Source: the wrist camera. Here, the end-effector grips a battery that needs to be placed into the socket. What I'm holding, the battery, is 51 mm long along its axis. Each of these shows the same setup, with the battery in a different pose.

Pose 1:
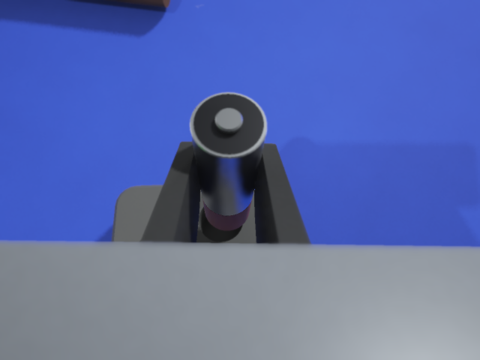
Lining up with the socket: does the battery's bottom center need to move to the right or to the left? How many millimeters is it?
left, 2 mm

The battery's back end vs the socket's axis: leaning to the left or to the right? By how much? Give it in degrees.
right, 2 deg

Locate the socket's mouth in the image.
(221, 219)

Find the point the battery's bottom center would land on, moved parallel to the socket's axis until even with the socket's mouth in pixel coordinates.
(227, 217)

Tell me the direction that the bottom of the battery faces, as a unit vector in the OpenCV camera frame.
[-0.04, 0.40, 0.92]

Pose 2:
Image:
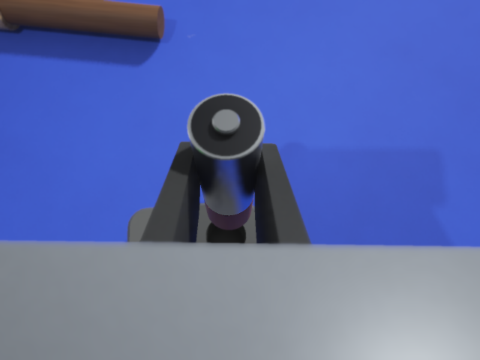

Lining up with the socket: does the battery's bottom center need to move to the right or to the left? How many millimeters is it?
left, 1 mm

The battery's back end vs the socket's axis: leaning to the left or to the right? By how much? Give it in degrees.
left, 1 deg

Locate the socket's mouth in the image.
(226, 235)

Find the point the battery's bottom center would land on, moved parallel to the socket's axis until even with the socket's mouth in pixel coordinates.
(228, 228)

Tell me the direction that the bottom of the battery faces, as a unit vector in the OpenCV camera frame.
[-0.02, 0.39, 0.92]

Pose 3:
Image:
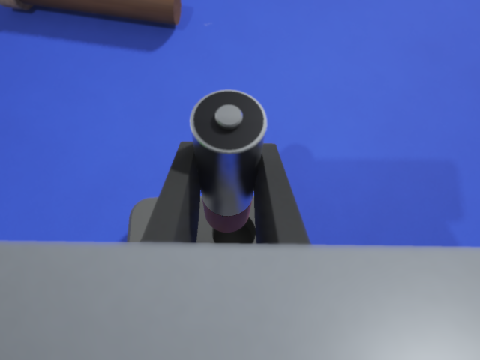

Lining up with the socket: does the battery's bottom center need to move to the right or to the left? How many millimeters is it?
right, 3 mm

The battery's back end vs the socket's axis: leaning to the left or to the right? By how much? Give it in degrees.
0 deg

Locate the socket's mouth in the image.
(233, 231)

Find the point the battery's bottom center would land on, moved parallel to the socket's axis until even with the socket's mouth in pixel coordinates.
(226, 224)

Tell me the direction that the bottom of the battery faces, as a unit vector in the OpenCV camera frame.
[-0.04, 0.42, 0.91]

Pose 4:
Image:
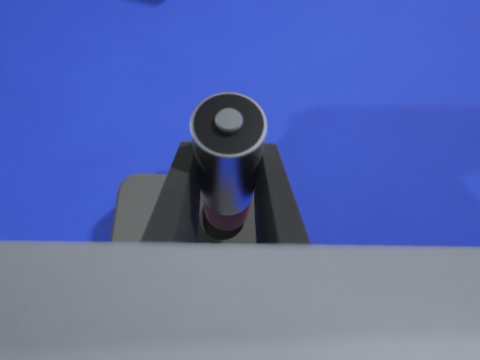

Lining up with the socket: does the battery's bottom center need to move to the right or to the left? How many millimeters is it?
left, 2 mm

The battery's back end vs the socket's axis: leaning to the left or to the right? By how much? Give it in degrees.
right, 1 deg

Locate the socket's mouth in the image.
(222, 217)

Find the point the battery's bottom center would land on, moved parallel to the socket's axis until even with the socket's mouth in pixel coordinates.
(227, 213)

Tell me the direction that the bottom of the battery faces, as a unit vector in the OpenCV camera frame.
[-0.04, 0.40, 0.92]
